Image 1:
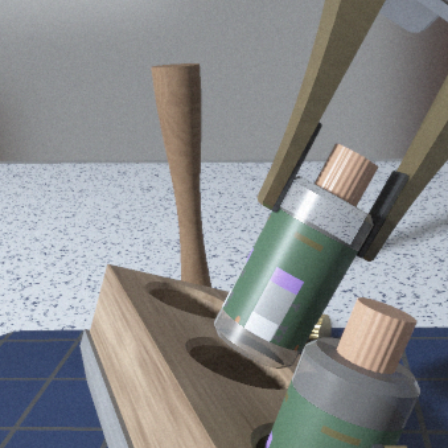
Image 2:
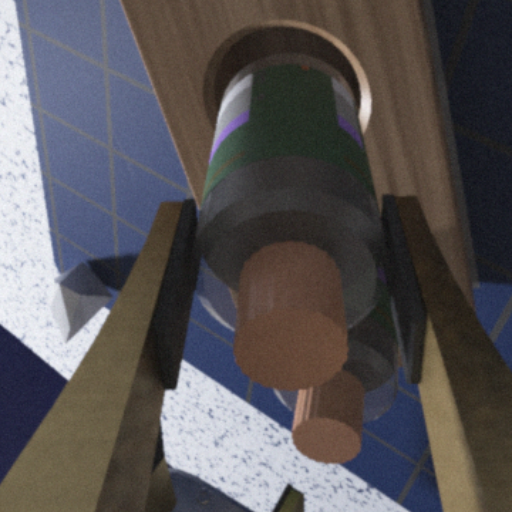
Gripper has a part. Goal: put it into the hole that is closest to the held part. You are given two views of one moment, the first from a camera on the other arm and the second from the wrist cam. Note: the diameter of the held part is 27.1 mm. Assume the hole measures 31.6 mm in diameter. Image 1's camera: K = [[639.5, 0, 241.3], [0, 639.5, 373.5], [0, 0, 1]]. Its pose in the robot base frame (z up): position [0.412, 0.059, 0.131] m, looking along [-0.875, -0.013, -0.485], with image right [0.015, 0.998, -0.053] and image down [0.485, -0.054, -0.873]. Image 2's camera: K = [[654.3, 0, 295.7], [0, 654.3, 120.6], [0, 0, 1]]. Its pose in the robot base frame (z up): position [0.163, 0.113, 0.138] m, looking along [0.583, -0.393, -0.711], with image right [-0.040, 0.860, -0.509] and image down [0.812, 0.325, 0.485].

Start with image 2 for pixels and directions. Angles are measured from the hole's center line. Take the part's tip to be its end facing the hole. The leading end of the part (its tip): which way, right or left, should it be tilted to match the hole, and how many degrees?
Right, 9°
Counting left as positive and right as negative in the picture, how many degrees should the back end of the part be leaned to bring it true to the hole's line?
9°
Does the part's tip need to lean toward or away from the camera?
It needs to lean toward the camera.
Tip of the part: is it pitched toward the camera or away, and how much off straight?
Away, 3°
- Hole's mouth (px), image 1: (241, 361)
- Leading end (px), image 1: (251, 348)
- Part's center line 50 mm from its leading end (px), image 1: (334, 196)
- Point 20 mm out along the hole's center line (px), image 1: (262, 301)
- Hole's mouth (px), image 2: (285, 101)
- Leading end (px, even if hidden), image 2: (288, 112)
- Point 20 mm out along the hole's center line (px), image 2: (267, 148)
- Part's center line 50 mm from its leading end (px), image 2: (290, 279)
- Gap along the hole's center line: 5.0 mm
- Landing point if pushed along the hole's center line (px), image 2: (292, 101)
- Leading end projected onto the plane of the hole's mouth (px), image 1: (245, 362)
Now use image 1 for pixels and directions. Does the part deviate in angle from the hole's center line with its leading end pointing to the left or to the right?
Left
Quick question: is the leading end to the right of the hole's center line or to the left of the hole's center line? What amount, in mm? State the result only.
Right, 1.4 mm
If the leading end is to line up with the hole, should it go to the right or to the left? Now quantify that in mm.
Left, 1.4 mm
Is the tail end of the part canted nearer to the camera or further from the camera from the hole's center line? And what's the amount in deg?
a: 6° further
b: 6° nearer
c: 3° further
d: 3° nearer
c
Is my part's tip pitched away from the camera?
No.
